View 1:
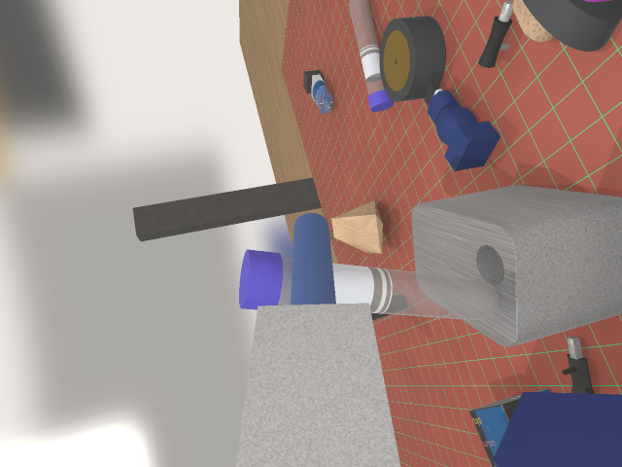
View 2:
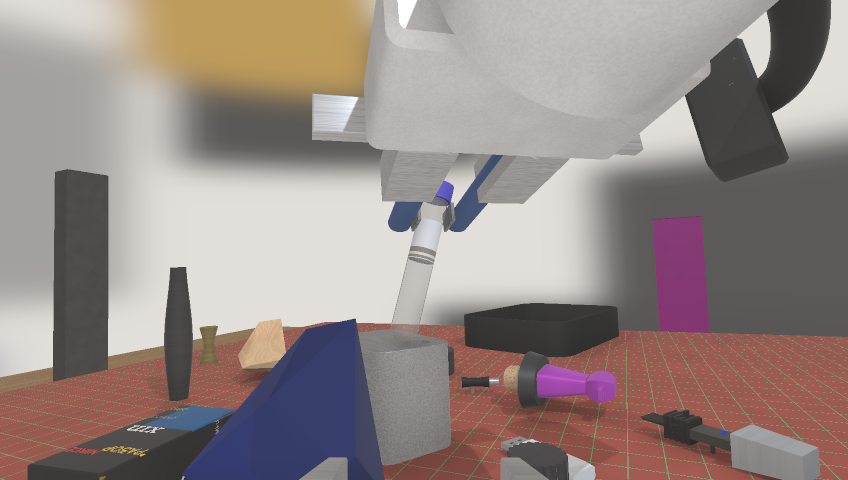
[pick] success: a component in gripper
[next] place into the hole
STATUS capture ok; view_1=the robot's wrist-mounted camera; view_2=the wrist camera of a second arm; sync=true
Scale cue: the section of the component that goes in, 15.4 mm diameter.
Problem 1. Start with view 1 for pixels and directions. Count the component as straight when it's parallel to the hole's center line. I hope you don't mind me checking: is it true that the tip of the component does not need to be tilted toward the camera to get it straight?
No
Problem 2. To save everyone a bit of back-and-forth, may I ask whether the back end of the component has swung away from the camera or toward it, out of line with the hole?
Toward
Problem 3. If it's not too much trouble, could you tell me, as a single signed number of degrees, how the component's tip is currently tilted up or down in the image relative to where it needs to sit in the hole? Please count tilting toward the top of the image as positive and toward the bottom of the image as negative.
-16°
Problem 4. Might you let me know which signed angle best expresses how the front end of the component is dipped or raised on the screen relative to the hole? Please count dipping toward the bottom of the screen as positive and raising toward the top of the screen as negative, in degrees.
+16°
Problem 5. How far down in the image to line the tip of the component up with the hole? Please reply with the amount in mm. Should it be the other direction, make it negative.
-12.8
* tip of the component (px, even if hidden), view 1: (492, 300)
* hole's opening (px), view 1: (489, 265)
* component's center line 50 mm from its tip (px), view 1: (372, 290)
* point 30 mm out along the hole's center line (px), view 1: (419, 282)
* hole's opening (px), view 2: (416, 342)
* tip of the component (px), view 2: (401, 341)
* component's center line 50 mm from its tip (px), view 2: (422, 255)
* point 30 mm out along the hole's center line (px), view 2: (414, 290)
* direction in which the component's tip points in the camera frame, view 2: [-0.23, 0.95, -0.22]
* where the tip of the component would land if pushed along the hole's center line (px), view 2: (401, 346)
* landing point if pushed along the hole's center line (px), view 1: (498, 299)
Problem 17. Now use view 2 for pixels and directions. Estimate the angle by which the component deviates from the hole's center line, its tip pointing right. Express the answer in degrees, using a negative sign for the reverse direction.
-16
